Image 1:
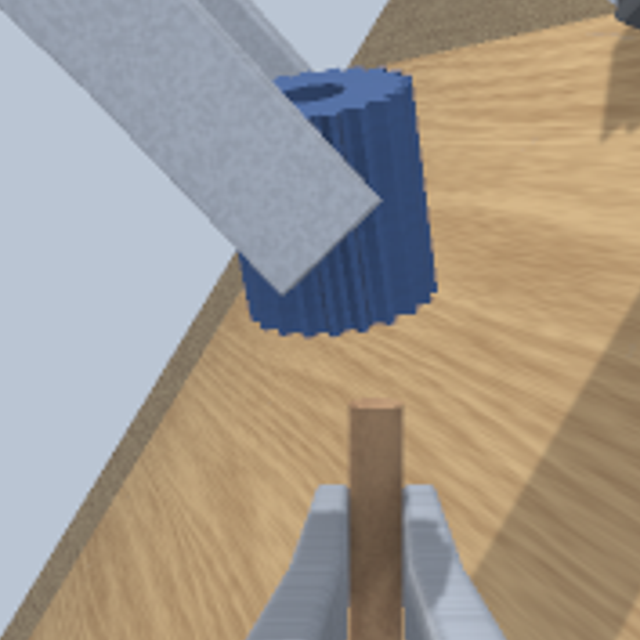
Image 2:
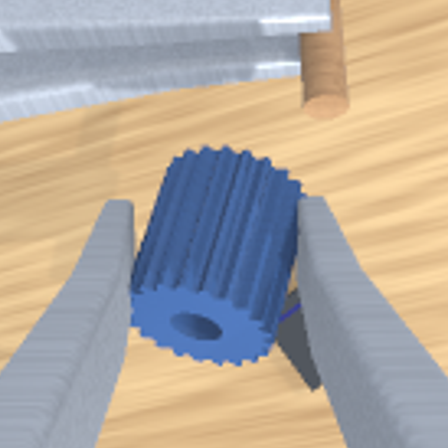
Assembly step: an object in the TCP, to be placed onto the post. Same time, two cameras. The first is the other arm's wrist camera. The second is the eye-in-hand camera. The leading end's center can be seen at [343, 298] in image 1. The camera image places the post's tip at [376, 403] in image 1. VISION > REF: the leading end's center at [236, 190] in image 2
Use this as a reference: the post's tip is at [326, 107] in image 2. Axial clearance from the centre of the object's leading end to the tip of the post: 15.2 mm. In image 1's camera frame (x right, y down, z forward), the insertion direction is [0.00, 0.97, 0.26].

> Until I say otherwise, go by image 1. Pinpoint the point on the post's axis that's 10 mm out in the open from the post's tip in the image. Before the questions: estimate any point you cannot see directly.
[376, 325]
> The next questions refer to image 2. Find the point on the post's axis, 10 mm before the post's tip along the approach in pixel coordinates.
[330, 163]
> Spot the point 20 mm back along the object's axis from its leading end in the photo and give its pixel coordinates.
[202, 305]
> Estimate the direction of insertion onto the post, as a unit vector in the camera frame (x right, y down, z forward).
[-0.01, -0.88, 0.47]
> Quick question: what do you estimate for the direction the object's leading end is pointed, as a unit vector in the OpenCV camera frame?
[0.26, -0.81, 0.53]
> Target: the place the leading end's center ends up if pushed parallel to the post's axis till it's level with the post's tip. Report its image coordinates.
[234, 104]
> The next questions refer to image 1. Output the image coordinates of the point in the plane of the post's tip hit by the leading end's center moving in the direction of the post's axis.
[343, 427]
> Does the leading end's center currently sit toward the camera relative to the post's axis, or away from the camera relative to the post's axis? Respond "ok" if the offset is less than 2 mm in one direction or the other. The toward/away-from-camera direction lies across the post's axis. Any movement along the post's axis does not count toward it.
Toward
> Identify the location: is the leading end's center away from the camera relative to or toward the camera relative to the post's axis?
Toward
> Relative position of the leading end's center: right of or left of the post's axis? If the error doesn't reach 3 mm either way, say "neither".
Left
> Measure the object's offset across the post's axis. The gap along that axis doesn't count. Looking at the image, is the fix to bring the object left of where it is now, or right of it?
The fix is to bring it right.
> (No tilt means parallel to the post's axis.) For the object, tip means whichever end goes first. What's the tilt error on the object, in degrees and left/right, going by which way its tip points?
8° right
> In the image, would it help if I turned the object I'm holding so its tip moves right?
No
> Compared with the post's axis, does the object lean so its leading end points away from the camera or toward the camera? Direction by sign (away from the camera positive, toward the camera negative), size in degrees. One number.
14
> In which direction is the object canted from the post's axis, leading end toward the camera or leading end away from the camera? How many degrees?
Away, 14°
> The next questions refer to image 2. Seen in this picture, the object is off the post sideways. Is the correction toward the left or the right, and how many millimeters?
Toward the right, 14 mm
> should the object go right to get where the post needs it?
yes
